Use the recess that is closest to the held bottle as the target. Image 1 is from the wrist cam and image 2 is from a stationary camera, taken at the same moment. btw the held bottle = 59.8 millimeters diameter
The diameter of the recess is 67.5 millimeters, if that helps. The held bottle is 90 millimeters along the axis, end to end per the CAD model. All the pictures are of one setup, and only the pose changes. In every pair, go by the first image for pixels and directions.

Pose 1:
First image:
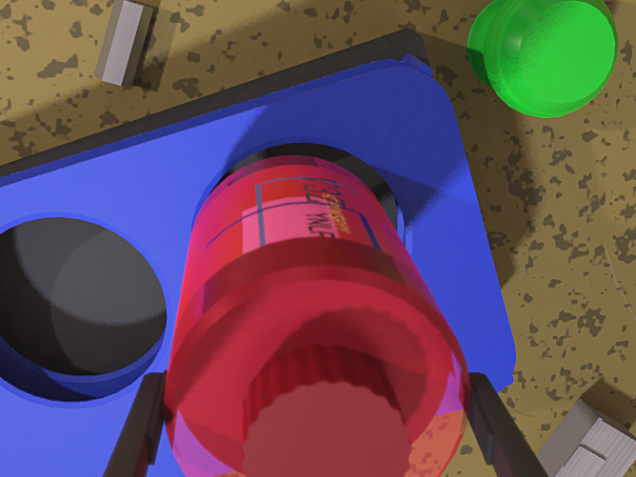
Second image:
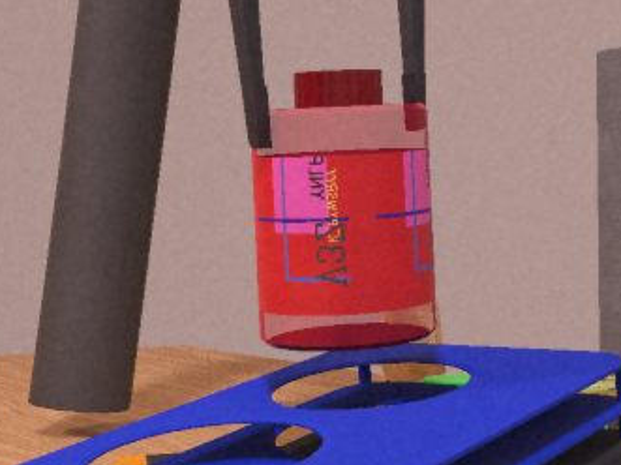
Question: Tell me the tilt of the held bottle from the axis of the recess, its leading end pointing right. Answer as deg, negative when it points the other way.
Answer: -3
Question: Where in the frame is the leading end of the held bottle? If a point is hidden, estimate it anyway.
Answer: x=290, y=249
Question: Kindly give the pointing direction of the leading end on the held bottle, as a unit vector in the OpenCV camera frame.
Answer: [-0.05, -0.24, 0.97]
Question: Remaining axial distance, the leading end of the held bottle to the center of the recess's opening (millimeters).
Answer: 15.9 mm

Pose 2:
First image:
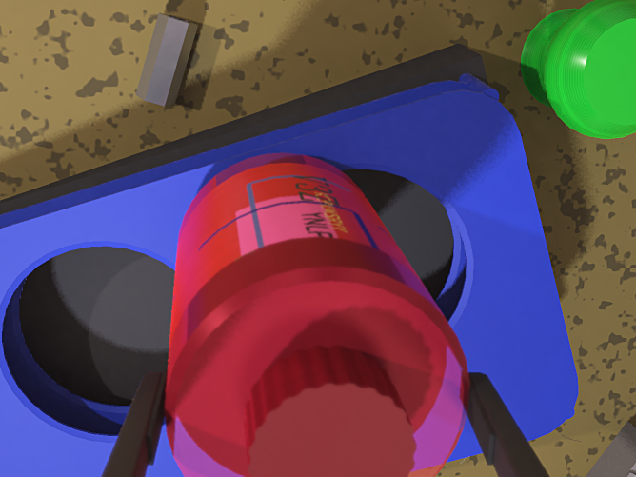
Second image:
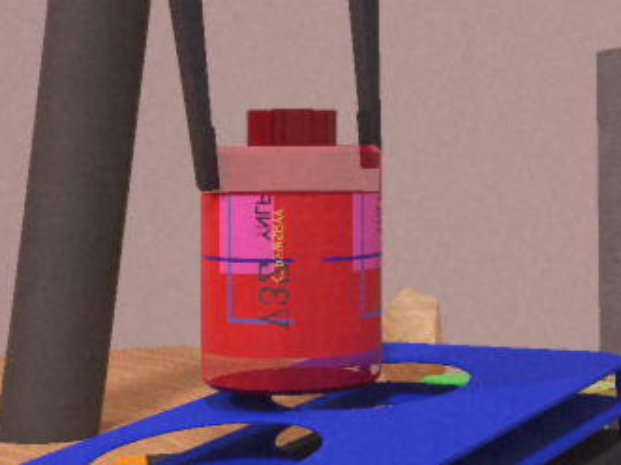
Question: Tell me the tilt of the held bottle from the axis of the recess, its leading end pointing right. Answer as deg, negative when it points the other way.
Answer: -6
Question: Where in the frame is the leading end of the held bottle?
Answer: x=278, y=247
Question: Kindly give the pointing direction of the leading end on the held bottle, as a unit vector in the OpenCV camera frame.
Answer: [-0.10, -0.25, 0.96]
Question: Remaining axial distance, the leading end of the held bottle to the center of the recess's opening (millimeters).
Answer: 4.3 mm

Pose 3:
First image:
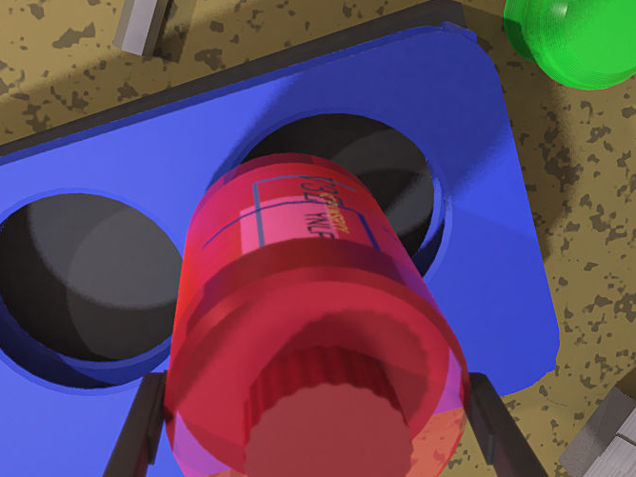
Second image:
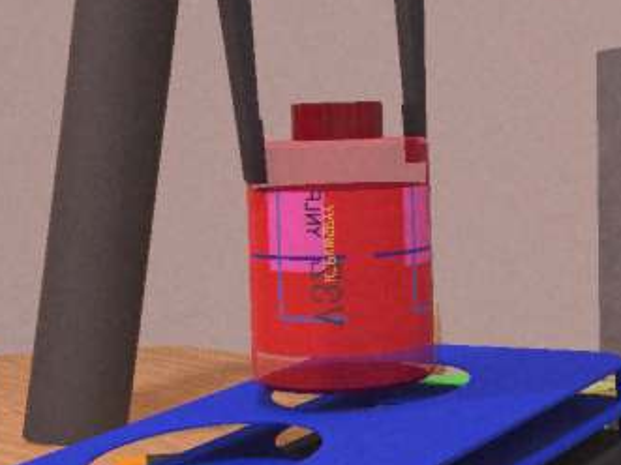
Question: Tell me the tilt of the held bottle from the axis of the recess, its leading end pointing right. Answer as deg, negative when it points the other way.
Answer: -4
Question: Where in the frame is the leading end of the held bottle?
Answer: x=286, y=247
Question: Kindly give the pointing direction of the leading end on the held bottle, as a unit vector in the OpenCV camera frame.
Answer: [-0.06, -0.25, 0.96]
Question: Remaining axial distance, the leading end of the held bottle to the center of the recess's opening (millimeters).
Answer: 5.6 mm

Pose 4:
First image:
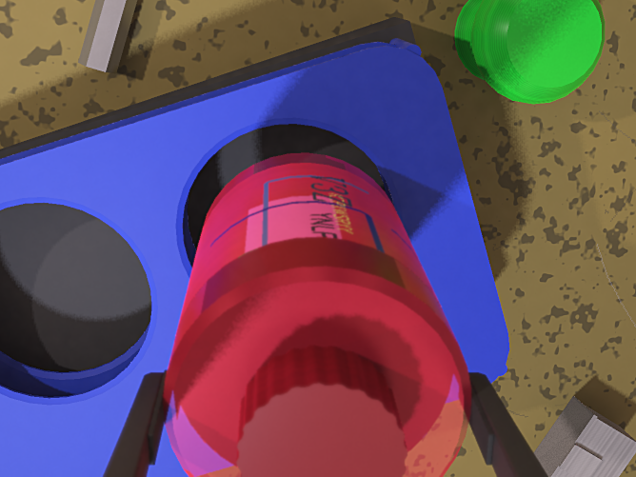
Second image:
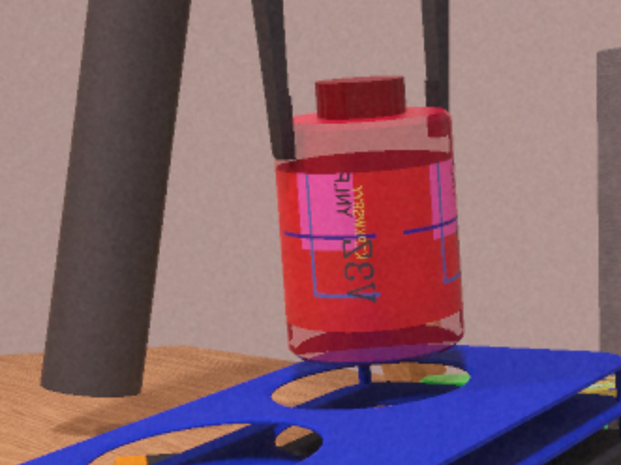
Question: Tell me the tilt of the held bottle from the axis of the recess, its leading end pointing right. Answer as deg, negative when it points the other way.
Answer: 1
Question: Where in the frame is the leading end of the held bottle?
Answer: x=301, y=247
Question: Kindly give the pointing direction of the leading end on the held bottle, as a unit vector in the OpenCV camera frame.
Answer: [0.00, -0.25, 0.97]
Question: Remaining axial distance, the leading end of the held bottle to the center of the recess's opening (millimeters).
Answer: 12.6 mm
